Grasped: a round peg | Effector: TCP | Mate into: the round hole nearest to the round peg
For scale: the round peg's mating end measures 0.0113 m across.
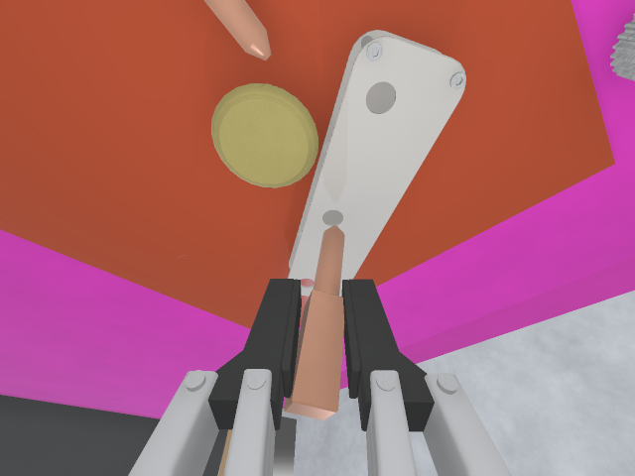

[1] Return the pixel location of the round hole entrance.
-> (332, 218)

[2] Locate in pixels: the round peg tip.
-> (335, 227)

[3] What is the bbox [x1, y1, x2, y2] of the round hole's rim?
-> [322, 210, 343, 226]

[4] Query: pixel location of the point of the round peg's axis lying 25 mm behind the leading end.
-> (330, 263)

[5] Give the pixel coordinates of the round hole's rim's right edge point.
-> (343, 217)

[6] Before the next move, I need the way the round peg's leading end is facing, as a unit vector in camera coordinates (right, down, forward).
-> [0.14, -0.68, 0.72]

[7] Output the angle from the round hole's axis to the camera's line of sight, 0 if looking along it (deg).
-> 40

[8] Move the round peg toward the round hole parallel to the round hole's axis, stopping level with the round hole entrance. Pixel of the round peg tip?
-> (334, 218)

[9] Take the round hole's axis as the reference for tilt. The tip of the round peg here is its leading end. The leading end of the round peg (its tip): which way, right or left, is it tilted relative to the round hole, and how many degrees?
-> Right, 7°

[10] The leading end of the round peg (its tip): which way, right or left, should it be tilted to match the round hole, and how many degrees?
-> Left, 7°

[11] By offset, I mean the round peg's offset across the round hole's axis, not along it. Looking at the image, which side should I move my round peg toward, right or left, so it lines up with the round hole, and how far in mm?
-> Left, 1.0 mm

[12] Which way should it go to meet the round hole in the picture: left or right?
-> Left
